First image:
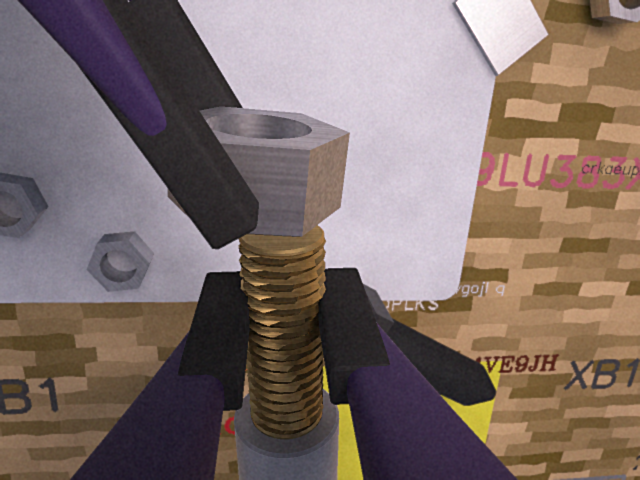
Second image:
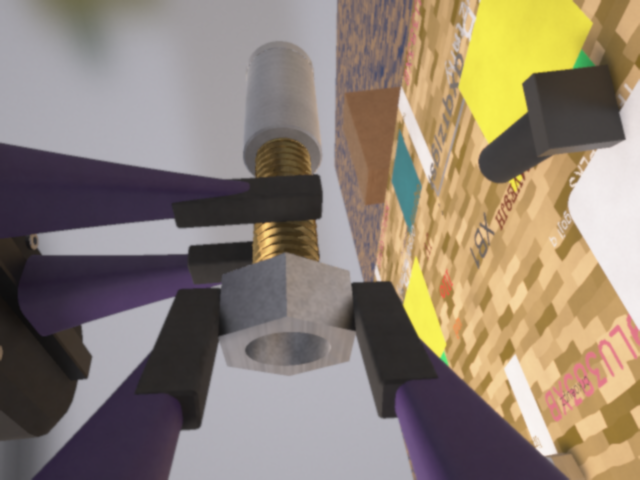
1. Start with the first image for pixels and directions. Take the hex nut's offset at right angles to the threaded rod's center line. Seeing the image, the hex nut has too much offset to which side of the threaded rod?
The left
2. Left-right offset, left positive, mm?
4.3 mm
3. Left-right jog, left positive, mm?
-4.3 mm
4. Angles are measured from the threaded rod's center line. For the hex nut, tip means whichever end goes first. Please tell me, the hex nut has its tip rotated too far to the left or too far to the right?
Too far to the left.
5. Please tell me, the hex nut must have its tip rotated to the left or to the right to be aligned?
To the right.
